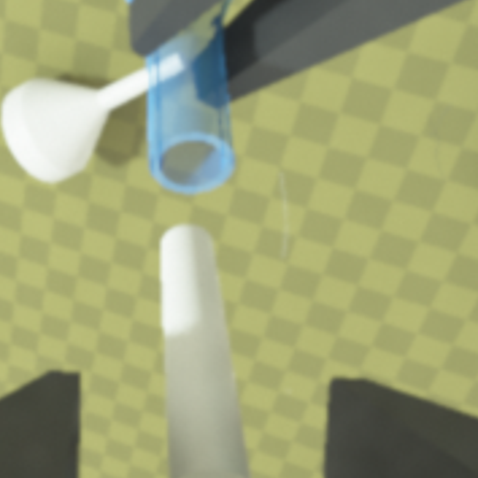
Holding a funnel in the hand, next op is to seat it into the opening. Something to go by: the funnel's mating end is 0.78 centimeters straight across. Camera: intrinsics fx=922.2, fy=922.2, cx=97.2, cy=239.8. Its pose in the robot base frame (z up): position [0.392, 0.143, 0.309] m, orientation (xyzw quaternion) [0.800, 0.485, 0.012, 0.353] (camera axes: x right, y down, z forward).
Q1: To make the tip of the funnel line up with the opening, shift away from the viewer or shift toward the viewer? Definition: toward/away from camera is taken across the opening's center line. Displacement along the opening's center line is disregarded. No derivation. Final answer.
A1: Away
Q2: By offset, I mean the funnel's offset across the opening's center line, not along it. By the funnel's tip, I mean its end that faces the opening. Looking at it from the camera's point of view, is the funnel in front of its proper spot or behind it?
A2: front
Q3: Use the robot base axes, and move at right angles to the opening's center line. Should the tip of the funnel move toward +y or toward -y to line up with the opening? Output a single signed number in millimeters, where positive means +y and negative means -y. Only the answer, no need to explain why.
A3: -3
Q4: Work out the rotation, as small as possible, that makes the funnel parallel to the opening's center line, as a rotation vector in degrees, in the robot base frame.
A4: [6, 8, -3]
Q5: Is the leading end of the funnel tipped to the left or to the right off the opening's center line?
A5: Left
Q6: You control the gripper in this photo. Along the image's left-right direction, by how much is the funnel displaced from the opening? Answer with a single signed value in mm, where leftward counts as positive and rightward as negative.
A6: +1 mm
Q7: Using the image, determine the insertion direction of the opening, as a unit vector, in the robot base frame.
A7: [-0.34, -0.13, -0.93]
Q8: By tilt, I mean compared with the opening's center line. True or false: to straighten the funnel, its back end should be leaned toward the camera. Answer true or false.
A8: false
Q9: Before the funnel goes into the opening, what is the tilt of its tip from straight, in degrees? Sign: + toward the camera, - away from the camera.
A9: -10°
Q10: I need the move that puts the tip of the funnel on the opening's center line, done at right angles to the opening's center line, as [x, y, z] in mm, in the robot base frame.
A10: [7.5, -3.2, -2.3]
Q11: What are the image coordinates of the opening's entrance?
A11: (191, 163)
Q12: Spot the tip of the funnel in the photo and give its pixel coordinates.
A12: (187, 244)
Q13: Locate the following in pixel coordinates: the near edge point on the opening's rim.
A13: (190, 139)
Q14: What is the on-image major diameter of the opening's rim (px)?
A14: 66
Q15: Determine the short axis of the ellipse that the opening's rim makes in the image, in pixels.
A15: 46
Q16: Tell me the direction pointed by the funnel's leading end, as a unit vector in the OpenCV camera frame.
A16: [0.01, -0.64, 0.77]
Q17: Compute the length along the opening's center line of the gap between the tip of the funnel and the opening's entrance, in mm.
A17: 22
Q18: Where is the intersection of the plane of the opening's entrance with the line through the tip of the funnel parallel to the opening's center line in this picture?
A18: (180, 121)
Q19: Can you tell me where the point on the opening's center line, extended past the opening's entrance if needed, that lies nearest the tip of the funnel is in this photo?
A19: (199, 285)
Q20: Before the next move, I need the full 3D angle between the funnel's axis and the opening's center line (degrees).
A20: 10
